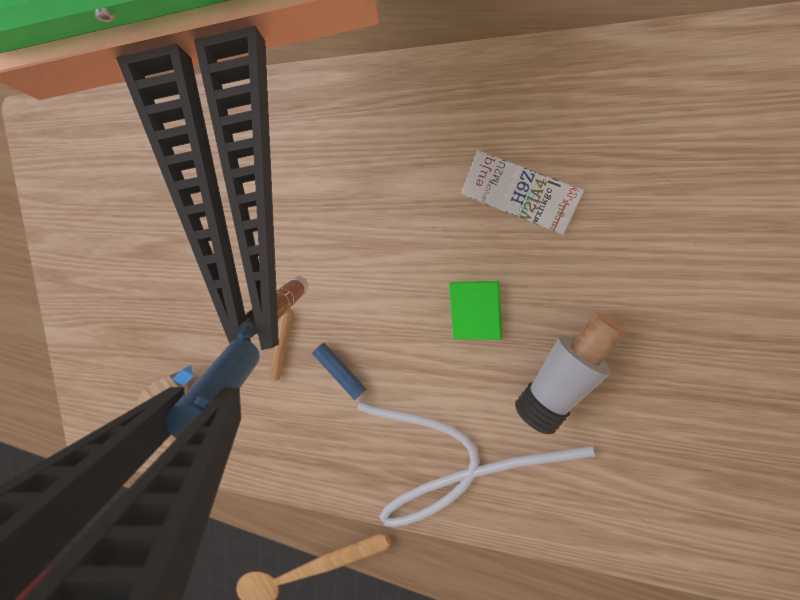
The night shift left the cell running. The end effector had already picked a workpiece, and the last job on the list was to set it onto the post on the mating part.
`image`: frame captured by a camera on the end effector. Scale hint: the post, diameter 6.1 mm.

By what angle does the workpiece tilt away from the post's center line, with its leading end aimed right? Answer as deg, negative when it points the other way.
2

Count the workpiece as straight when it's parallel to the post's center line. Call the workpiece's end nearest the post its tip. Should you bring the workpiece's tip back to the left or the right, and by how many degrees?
The left, 2°

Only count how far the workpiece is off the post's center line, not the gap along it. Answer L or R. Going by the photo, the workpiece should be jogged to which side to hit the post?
L

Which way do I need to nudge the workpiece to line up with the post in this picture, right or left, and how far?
Left, 2 mm

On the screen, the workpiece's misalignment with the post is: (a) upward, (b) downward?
(b) downward

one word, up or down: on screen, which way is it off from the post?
down

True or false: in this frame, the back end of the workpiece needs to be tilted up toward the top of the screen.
True
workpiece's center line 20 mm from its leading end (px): (218,385)
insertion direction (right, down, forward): [0.01, -0.20, 0.98]
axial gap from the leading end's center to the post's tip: 4 mm
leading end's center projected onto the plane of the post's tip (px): (247,350)
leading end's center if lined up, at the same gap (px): (236,339)
